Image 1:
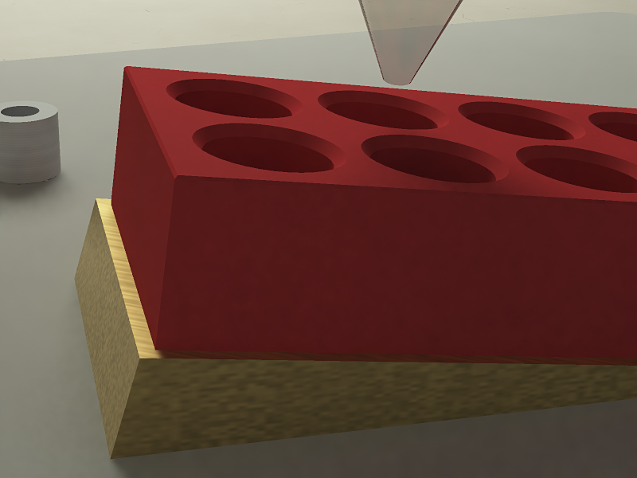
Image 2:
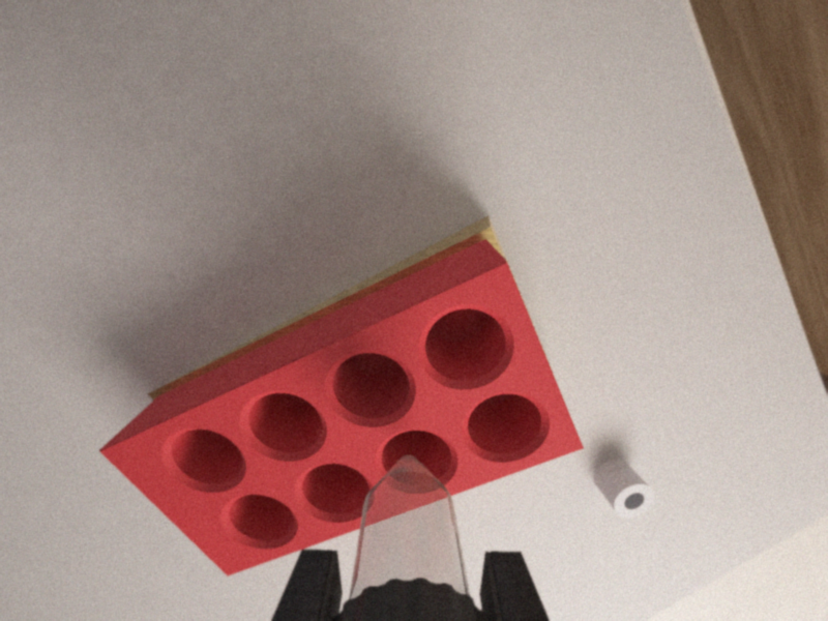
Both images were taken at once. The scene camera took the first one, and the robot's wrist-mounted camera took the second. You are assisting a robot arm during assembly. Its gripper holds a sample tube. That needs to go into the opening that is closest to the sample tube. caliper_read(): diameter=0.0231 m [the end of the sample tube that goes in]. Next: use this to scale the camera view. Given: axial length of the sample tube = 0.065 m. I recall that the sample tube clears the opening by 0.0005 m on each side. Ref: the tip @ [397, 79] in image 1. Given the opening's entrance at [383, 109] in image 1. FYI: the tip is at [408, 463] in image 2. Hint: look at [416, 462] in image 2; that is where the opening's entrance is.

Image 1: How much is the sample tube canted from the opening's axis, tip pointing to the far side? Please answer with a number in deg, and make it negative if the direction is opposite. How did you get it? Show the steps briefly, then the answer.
Tip at [397, 79]
10 mm back along its center line: [403, 32]
If it were straight, that would be at [405, 30]
The difference has a component of 1.7 px to the near side
At about 0.93 px/mm, that's 1.7 / 0.93 = 1.8 mm
Its rear end leans asin(1.8 / 10) = 10° that way, so its tip points to the far side
Answer: 10

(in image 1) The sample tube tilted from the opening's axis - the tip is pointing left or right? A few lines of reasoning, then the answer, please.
Tip at [397, 79]
10 mm back along its center line: [403, 32]
If it were straight, that would be at [405, 30]
The difference has a component of 2.0 px left
At about 5.06 px/mm, that's 2.0 / 5.06 = 0.4 mm
Its rear end leans asin(0.4 / 10) = 2° that way, so its tip points right
Answer: right

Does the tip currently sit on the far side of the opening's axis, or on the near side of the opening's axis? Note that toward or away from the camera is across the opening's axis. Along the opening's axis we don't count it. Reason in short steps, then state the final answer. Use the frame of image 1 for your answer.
Image 1: tip at [397, 79], opening at [383, 109]
Image 2: tip at [408, 463], opening at [416, 462]
Let g be the gap along the axis, d the offset away from image 1's camera, and s the offset to the right in image 1
s ≈ 1.7 mm
In image 1 it looks 6.3 mm out along the axis: 0.97 g + 0.24 d = 6.3
In image 2 it looks 0.2 mm out along the axis: 0.69 g + 0.72 d + 0.07 s = 0.2
Solving: g = 8.5 mm, d = -8.0 mm
Answer: near side
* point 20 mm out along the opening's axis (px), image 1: [399, 14]
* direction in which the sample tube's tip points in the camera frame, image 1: [-0.09, 0.85, 0.51]
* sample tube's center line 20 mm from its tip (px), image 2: [408, 510]
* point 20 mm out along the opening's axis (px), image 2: [416, 515]
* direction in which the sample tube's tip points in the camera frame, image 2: [-0.01, -0.20, 0.98]
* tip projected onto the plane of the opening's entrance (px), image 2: [408, 444]
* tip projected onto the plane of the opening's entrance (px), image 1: [390, 120]

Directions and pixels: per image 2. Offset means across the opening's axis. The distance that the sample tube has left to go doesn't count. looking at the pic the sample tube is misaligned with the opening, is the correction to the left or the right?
to the right

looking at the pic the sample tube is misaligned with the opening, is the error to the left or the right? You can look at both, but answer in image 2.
to the left
